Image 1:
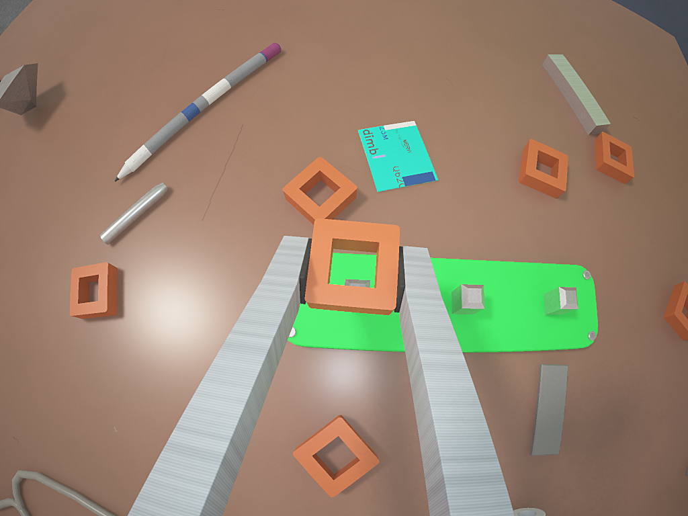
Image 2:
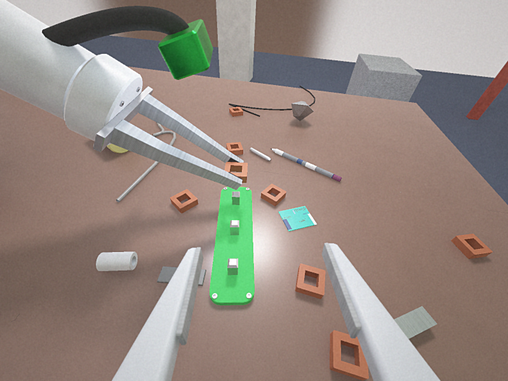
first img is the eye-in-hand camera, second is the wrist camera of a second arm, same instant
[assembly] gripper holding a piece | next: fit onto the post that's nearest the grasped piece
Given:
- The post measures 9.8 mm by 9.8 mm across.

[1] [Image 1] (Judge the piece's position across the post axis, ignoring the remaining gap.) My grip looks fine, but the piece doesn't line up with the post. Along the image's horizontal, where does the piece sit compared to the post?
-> To the left of it.

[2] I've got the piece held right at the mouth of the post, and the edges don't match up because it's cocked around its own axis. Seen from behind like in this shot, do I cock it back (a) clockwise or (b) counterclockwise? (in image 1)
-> b

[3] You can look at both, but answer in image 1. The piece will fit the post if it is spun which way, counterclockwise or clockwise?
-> counterclockwise
